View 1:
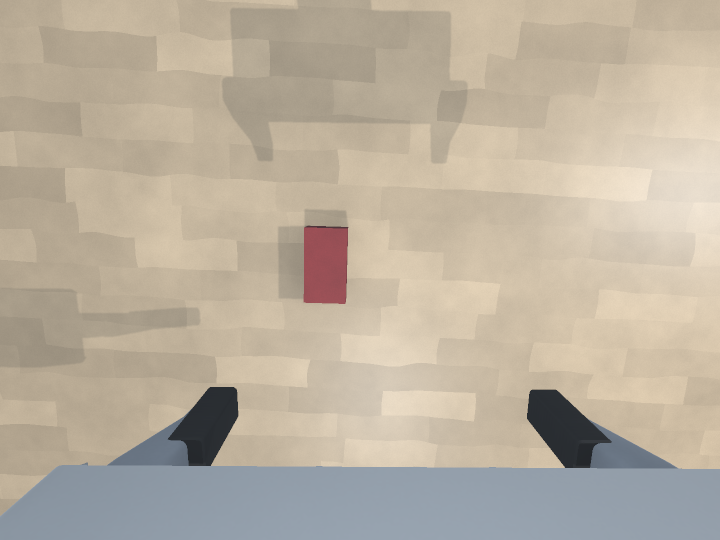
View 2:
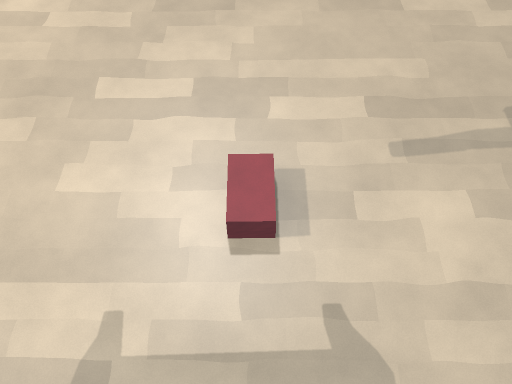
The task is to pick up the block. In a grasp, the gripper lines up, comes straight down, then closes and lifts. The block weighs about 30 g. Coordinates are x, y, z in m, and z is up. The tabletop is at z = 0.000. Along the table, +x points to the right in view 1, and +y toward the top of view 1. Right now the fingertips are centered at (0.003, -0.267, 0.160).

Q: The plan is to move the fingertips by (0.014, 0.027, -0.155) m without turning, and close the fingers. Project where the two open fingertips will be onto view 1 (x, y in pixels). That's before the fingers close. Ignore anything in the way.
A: (318, 260) and (455, 262)

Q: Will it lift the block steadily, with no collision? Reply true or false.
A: false

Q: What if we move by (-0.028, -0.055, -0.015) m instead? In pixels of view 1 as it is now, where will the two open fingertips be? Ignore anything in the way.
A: (191, 500) and (435, 501)

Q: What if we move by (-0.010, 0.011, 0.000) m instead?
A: (208, 374) and (501, 377)

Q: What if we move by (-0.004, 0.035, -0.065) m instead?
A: (266, 273) and (468, 275)

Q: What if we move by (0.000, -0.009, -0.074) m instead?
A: (281, 347) and (466, 348)
